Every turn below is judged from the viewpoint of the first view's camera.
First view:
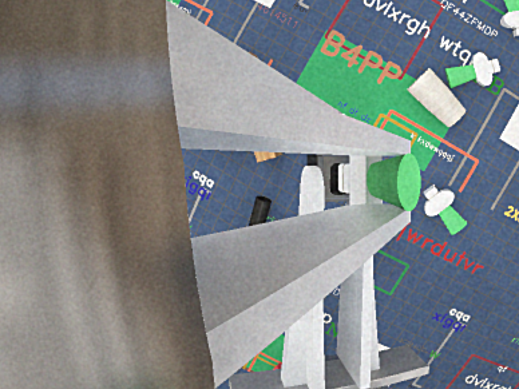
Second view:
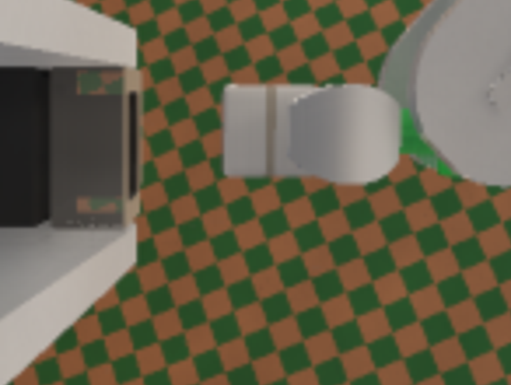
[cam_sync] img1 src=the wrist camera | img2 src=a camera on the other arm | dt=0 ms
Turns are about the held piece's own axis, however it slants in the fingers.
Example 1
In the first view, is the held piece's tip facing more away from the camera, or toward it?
away

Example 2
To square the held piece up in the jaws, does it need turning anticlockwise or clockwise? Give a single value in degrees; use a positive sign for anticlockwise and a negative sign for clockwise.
0
